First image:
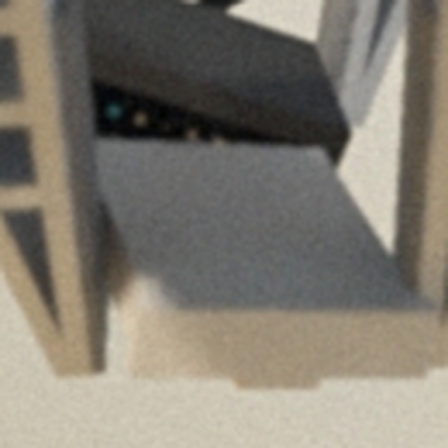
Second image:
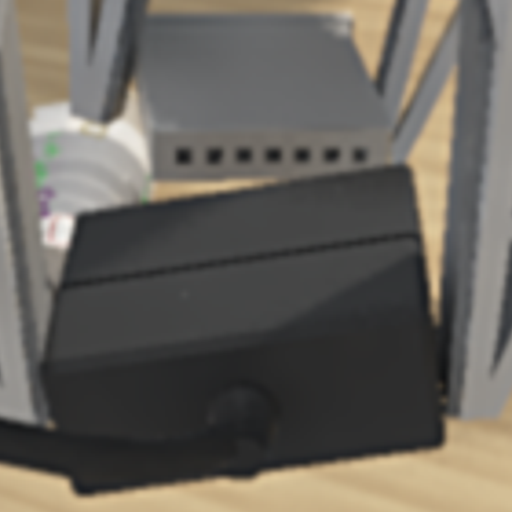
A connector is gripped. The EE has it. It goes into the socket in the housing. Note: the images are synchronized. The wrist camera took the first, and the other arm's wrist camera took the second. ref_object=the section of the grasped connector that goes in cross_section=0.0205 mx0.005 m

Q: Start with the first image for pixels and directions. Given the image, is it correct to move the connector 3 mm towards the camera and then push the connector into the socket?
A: Not yet. That move goes the wrong way. Swing the connector's rear end 7° left and 5° towards the camera, pivoting on its leading end. Roll it 13° clockwise, as seen from its rear end. Move the connector 3 mm away from the camera. Then guide it straight in.

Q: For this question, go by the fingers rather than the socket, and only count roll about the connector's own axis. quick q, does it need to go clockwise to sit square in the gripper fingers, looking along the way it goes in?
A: no

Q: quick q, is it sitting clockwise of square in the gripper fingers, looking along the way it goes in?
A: yes
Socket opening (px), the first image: (194,142)
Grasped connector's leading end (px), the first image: (198,169)
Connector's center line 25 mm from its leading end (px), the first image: (276,322)
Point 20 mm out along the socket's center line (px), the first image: (216,238)
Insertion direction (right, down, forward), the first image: [-0.13, -0.48, 0.87]
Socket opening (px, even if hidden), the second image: (253,250)
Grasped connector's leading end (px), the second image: (272,155)
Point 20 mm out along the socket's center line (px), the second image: (260,145)
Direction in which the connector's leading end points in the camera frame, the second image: [0.13, 0.51, -0.85]
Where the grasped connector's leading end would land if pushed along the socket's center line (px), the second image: (269,221)
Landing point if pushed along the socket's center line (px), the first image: (185,114)
